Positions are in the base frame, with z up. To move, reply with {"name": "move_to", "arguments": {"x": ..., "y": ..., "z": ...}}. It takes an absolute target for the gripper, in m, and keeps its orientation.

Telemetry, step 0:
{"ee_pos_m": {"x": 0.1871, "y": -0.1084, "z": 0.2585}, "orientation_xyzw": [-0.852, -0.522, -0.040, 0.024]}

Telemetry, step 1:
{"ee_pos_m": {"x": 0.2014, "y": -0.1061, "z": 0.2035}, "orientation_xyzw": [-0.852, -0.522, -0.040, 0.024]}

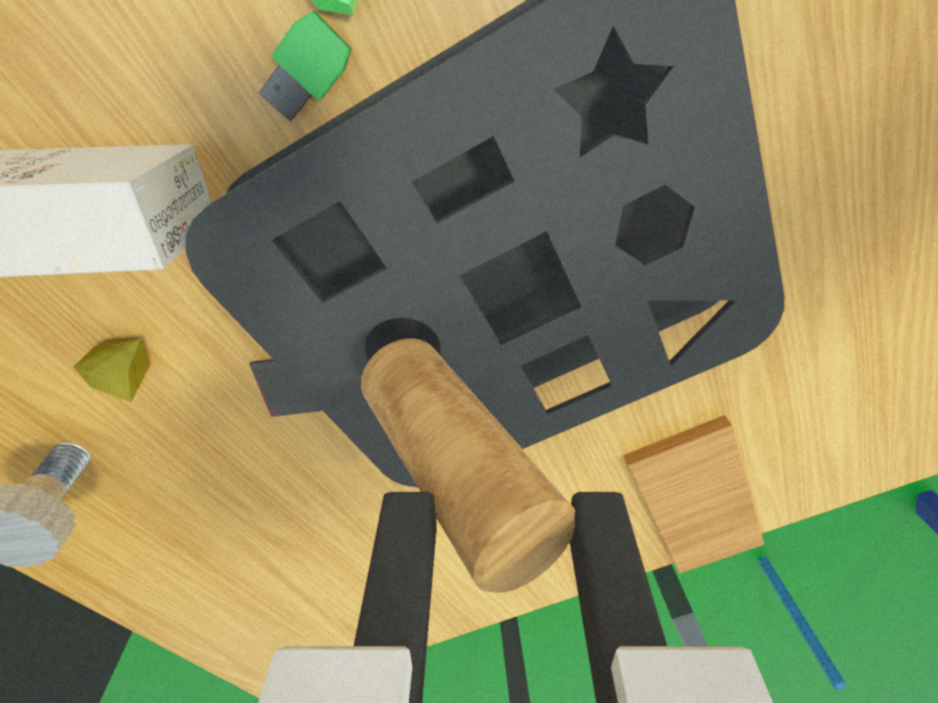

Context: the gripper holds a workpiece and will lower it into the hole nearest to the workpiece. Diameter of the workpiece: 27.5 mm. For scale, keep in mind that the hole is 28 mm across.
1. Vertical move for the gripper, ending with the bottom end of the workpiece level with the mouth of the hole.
{"name": "move_to", "arguments": {"x": 0.2014, "y": -0.1061, "z": 0.1845}}

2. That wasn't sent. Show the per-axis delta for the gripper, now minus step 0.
{"x": 0.0143, "y": 0.0023, "z": -0.0550}
